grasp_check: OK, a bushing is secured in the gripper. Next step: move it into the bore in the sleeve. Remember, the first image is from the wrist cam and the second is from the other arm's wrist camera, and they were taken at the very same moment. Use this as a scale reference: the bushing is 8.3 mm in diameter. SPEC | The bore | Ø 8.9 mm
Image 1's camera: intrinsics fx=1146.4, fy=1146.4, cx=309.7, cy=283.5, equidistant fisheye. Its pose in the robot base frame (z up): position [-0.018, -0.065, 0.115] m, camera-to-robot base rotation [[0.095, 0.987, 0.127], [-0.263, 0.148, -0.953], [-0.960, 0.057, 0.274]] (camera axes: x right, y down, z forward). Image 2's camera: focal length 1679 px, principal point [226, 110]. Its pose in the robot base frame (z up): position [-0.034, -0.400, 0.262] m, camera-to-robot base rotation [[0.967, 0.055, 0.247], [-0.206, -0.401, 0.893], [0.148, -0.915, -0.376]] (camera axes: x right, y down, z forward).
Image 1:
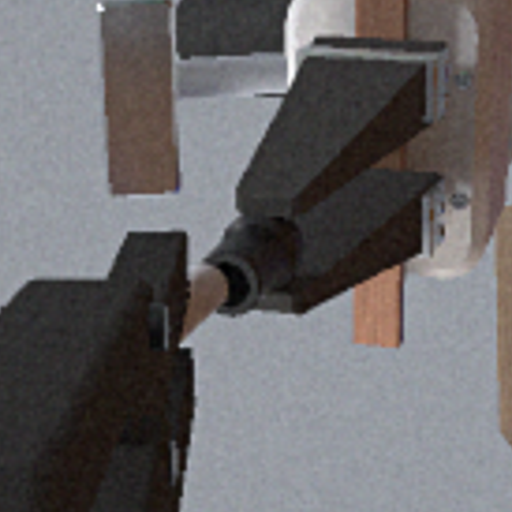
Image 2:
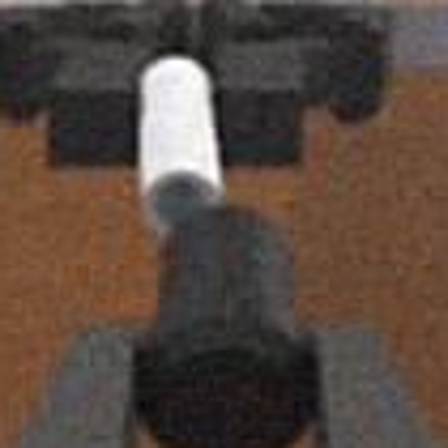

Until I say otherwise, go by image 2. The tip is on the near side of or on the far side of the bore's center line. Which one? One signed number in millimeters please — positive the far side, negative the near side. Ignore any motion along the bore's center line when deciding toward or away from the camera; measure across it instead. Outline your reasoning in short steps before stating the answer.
Image 2: tip at [181, 204], bore at [226, 259]
Image 1: tip at [204, 287], bore at [226, 284]
Let g be the gap along the axis, d the offset away from image 2's camera, and s the offset to the right in image 2
s ≈ -4.6 mm
In image 2 it looks 5.8 mm out along the axis: 0.5 g - 0.86 d - 0.02 s = 5.8
In image 1 it looks -2.4 mm across the axis (down is positive): 0.71 d + 0.7 s = -2.4
Solving: g = 13.4 mm, d = 1.2 mm
Final answer: 1.2

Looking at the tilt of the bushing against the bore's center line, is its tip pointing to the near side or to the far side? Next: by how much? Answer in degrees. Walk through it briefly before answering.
Tip at [181, 204]
30 mm back along its center line: [174, 91]
If it were straight, that would be at [187, 87]
The difference has a component of 4.3 px to the far side
At about 7.48 px/mm, that's 4.3 / 7.48 = 0.6 mm
Its tail end leans asin(0.6 / 30) = 1° that way, so its tip points to the near side
Final answer: near side, 1 degree

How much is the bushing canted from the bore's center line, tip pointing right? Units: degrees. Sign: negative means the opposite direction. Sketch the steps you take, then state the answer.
Tip at [181, 204]
30 mm back along its center line: [174, 91]
If it were straight, that would be at [187, 87]
The difference has a component of 13.4 px left
At about 8.21 px/mm, that's 13.4 / 8.21 = 1.6 mm
Its tail end leans asin(1.6 / 30) = 3° that way, so its tip points right
Final answer: 3

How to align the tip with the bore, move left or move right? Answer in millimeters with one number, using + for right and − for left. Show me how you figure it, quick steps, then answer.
Tip at [181, 204], bore at [226, 259]
Gap along the axis ≈ 13.5 mm
Pushed straight in, it lands at [178, 269]
Its miss has a component of 47.2 px left
Scale that way ≈ 10.19 px/mm
Offset = 47.2 / 10.19 = 4.6 mm
Final answer: 4.6
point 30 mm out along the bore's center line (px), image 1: [161, 350]
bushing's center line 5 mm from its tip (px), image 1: [194, 296]
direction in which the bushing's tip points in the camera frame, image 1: [0.27, -0.30, 0.92]
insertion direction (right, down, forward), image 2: [0.00, 0.42, -0.91]
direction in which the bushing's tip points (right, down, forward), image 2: [0.05, 0.41, -0.91]
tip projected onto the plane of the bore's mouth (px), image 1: [231, 261]
